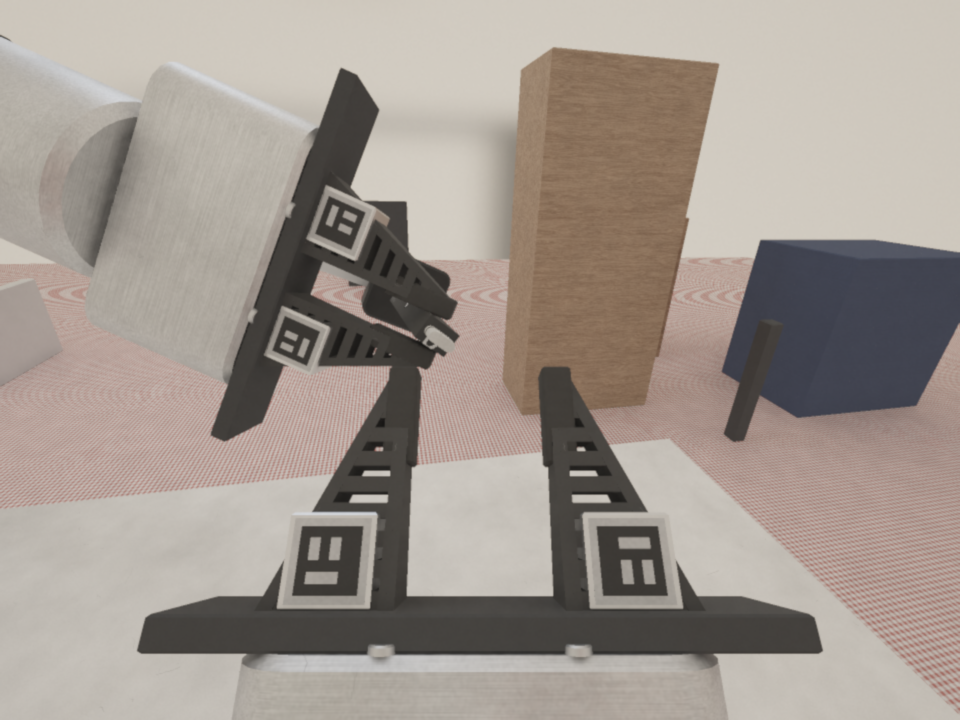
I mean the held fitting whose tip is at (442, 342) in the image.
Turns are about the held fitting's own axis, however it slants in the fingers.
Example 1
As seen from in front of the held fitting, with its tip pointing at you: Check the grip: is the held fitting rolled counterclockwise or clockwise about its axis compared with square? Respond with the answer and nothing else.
Clockwise
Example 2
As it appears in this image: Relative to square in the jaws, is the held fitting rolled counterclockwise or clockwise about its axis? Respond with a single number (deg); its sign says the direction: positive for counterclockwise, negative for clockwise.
-14
